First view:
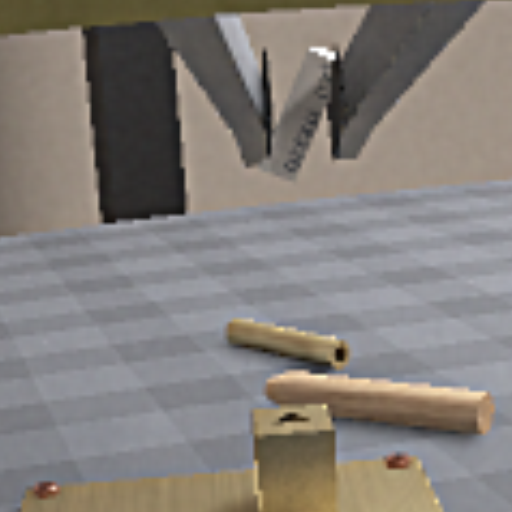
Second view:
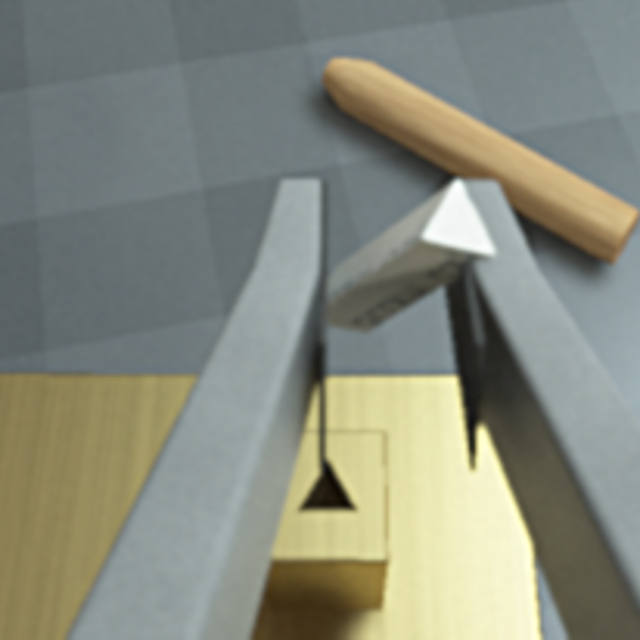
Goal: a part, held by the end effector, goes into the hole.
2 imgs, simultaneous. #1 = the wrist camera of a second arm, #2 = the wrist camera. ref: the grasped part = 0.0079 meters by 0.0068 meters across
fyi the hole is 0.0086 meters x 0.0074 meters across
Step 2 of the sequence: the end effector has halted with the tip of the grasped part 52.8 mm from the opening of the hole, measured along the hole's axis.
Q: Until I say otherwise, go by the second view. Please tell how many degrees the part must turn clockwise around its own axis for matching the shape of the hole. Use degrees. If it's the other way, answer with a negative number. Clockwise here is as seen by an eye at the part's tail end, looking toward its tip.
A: 0

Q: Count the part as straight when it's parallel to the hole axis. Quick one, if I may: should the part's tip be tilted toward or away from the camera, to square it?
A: Toward

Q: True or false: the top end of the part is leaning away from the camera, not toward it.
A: False

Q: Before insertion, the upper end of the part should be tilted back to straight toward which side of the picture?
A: Left
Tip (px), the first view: [275, 172]
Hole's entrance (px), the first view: [291, 418]
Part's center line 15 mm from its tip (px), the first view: [303, 106]
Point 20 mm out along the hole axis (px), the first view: [285, 327]
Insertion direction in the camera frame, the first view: [0.08, 0.94, 0.34]
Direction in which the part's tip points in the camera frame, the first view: [-0.35, 0.82, 0.45]
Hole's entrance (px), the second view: [328, 493]
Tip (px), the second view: [335, 306]
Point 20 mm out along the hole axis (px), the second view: [329, 432]
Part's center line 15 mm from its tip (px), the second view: [399, 263]
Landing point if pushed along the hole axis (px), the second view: [329, 493]
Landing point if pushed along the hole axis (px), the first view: [292, 418]
